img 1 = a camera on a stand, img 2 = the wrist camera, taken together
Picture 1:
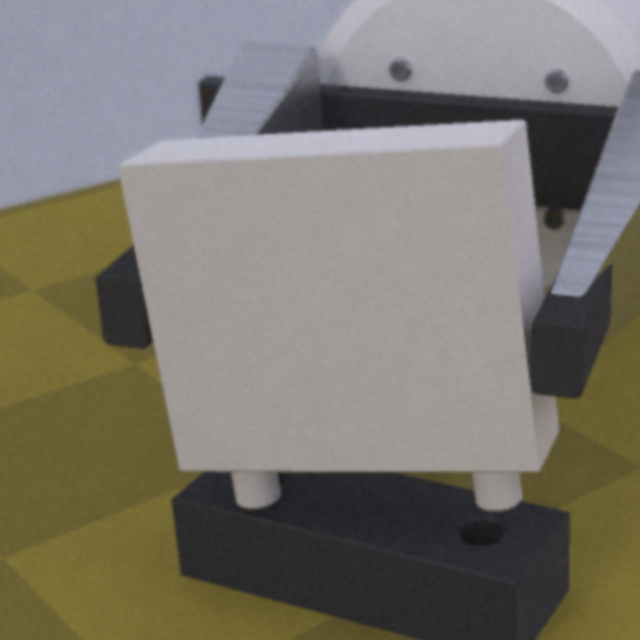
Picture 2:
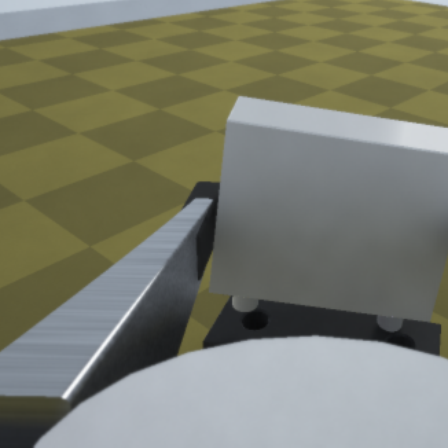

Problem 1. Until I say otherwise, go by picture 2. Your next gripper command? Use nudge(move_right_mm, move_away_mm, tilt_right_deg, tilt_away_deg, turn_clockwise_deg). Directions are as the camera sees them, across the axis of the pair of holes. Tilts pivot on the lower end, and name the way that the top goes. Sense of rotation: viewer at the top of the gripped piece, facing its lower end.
nudge(2.8, -3.7, -7, 4, 11)
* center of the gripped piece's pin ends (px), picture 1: (376, 501)
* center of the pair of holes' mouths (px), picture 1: (368, 503)
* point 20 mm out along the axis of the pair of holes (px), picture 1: (362, 403)
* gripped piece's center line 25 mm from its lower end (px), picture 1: (355, 367)
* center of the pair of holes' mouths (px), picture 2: (326, 331)
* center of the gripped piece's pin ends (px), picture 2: (317, 313)
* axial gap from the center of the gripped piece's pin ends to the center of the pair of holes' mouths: 3 mm
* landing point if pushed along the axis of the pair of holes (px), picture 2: (317, 322)
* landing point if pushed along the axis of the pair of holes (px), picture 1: (377, 516)
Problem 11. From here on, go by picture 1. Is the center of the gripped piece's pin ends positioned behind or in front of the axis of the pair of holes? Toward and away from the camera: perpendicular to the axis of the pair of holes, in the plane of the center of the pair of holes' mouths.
in front
